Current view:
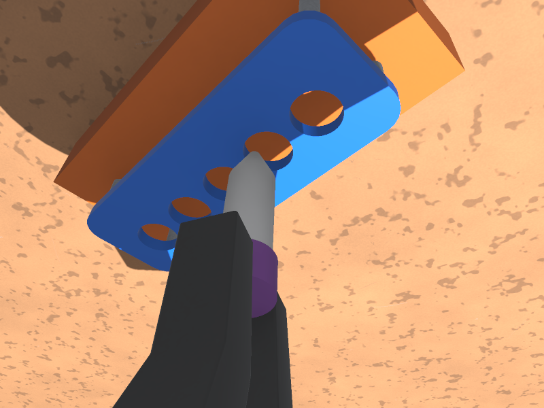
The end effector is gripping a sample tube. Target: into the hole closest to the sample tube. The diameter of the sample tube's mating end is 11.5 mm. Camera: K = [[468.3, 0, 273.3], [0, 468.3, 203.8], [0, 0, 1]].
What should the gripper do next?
Swing the sample tube's tail end 3° away from the camera, pivoting on its tip. Shift the sample tube 3.3 mm right and 1.5 mm toward the camera. Then push it straight in.
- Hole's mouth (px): (268, 152)
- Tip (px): (254, 155)
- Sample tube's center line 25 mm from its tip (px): (247, 223)
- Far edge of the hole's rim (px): (265, 170)
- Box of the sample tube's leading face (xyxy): [249, 151, 259, 160]
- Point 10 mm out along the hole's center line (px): (265, 178)
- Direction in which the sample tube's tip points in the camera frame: [0.03, -0.67, 0.74]
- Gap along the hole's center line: 0.2 mm
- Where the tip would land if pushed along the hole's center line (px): (254, 155)
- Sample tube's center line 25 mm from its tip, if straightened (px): (244, 227)
